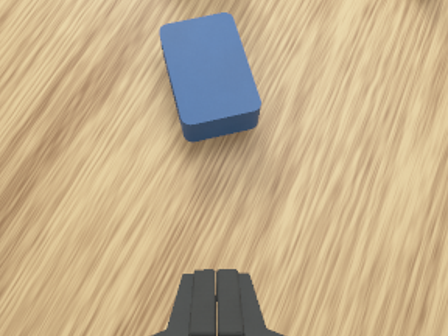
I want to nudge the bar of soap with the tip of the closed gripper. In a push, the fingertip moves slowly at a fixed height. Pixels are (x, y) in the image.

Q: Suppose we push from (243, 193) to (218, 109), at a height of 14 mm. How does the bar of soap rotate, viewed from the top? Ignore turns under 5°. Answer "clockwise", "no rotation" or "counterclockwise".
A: no rotation
